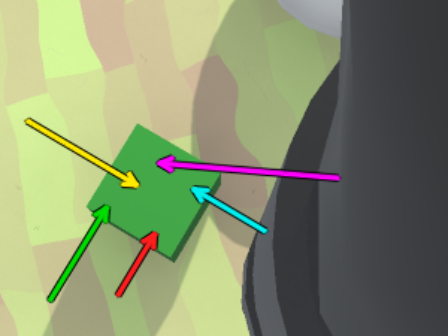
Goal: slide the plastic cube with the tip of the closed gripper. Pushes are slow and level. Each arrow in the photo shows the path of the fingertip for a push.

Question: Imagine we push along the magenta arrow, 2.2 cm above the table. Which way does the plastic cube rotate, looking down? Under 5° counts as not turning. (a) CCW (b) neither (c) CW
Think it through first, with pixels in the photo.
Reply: The push goes from (337, 177) to (159, 163).
In the photo, it goes mostly left.
The center of mass is at (156, 195).
The push's line passes above the center of mass.
Pushing left, above the center of mass, turns it counterclockwise.
Answer: a
